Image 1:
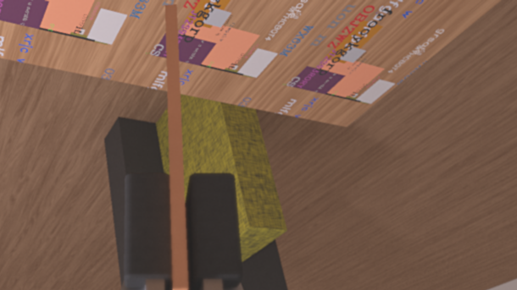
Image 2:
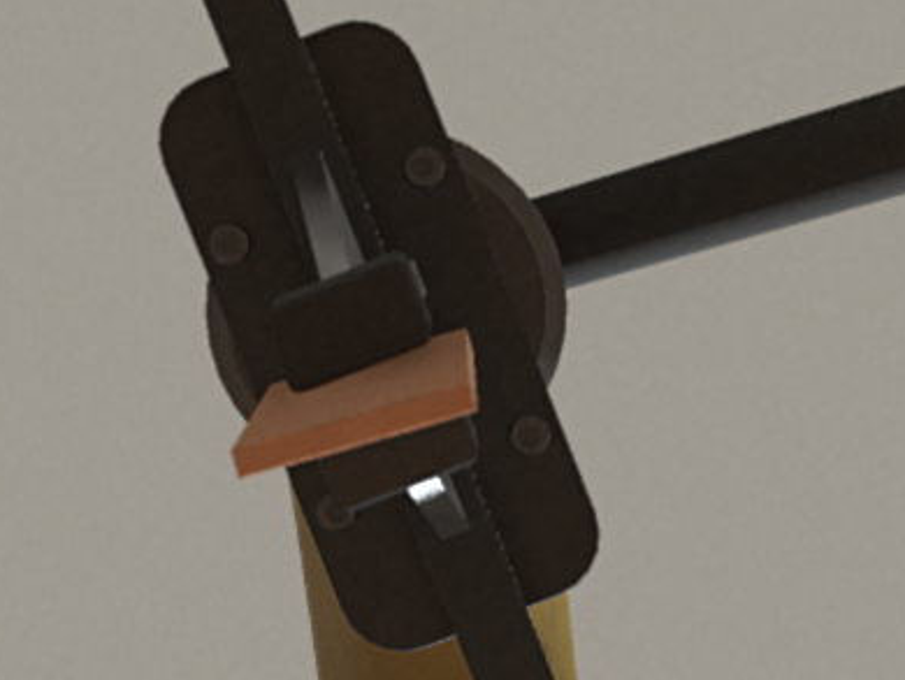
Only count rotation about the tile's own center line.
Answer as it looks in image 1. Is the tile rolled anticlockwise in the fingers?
Yes
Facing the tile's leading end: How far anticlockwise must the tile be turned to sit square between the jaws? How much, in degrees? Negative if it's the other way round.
+5.4
